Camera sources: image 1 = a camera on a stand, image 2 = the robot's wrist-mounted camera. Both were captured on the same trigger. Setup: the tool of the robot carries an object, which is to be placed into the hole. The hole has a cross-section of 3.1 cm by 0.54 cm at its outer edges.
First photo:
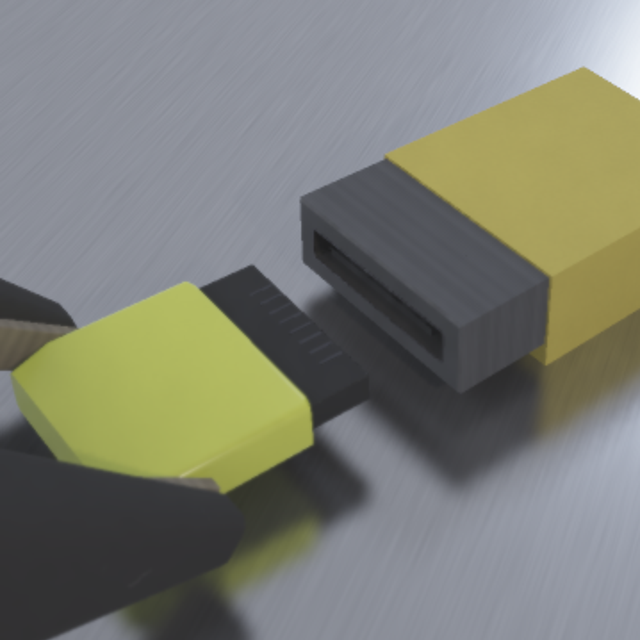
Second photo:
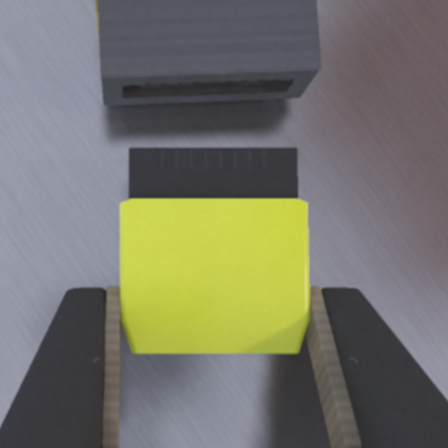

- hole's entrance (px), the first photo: [375, 293]
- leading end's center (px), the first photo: [309, 328]
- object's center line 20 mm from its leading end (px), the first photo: [181, 392]
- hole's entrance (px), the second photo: [206, 88]
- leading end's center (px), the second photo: [211, 150]
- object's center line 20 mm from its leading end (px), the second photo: [212, 259]
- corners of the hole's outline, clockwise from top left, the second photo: [122, 85], [294, 79], [286, 91], [122, 97]
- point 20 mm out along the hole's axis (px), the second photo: [212, 194]
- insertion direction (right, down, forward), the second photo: [-0.04, -0.99, 0.10]
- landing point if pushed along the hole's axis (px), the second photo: [207, 88]
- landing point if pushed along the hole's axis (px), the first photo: [376, 294]

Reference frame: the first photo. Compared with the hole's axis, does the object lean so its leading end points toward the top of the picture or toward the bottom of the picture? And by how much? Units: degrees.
down, 1 degree

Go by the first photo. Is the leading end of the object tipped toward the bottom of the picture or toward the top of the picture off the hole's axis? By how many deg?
down, 1 degree

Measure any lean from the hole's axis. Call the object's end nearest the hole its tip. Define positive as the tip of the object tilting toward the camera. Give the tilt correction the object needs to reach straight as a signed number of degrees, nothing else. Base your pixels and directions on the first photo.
-3
